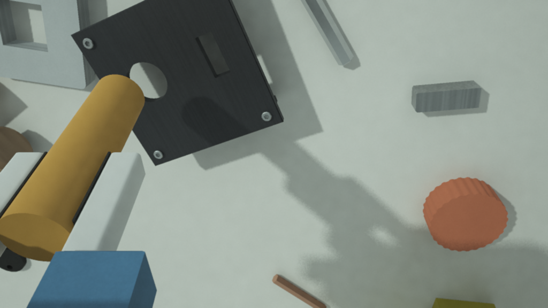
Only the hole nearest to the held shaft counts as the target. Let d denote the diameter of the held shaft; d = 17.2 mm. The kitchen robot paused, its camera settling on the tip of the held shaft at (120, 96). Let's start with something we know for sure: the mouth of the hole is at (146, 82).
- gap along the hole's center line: 26.1 mm
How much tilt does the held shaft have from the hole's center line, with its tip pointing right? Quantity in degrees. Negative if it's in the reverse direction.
-4
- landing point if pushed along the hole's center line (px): (145, 72)
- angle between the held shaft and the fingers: 0 degrees
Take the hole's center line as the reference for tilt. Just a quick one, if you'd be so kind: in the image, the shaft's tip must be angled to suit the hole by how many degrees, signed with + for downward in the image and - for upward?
+8°
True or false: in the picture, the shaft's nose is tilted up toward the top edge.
True
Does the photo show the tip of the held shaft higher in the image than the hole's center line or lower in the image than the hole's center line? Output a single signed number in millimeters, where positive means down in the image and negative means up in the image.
-4.5
